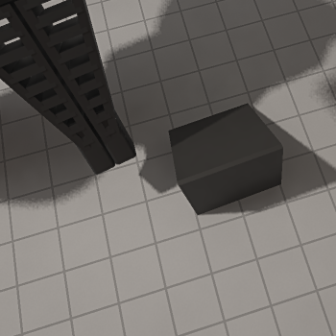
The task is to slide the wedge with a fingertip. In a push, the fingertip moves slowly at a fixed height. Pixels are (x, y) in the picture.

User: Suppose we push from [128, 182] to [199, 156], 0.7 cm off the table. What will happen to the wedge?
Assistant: It slides, and turns clockwise by about 15° (seen from above).
